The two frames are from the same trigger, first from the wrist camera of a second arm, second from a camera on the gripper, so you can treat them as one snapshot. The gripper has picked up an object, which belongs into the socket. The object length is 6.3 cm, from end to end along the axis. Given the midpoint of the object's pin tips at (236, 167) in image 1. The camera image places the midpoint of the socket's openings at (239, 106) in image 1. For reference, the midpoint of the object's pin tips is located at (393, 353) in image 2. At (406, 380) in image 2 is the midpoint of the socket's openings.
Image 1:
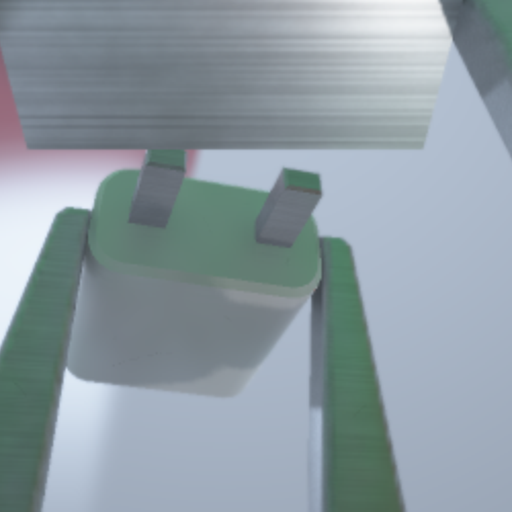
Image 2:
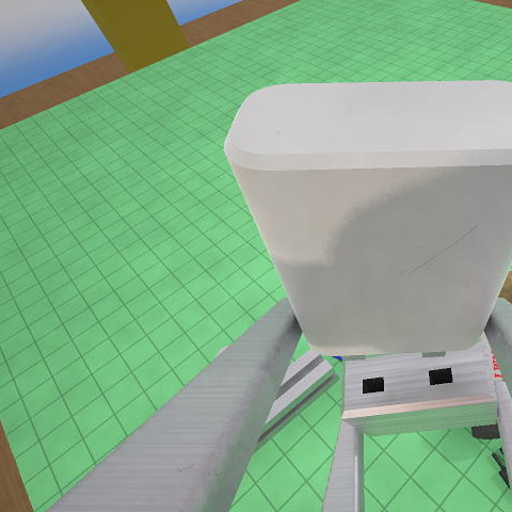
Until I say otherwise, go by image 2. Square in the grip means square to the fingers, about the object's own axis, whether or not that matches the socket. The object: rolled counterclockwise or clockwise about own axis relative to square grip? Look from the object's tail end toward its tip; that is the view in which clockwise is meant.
Counterclockwise
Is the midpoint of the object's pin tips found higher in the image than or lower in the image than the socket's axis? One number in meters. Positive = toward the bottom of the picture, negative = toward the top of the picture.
-0.0026
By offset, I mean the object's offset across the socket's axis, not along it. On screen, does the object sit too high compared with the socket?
Yes
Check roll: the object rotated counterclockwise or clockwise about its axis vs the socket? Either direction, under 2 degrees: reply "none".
none
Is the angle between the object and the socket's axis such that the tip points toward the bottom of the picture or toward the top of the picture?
Down
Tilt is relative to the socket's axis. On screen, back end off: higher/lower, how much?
Higher, 4°
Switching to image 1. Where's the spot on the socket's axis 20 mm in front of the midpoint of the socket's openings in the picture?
(237, 197)
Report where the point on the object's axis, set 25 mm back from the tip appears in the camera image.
(200, 249)
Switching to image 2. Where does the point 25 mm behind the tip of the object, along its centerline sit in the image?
(393, 299)
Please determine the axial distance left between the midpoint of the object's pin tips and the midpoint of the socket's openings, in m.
0.0162
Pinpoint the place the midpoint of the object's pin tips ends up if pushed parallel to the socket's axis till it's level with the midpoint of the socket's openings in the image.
(406, 373)
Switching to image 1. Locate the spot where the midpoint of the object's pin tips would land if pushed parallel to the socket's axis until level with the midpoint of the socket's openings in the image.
(237, 92)
